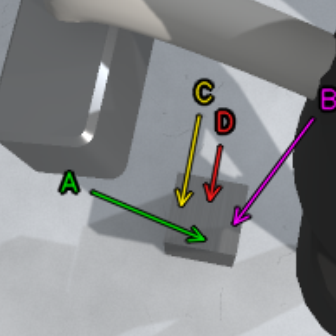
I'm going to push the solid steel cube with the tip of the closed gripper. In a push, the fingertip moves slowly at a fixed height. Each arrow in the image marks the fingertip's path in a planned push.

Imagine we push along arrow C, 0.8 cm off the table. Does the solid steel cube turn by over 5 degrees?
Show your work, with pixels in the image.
The push goes from (199, 116) to (181, 205).
In the image, it goes mostly down.
The center of mass is at (205, 221).
The push's line passes left of the center of mass.
Pushing down, left of the center of mass, turns it counterclockwise.
Answer: Yes.
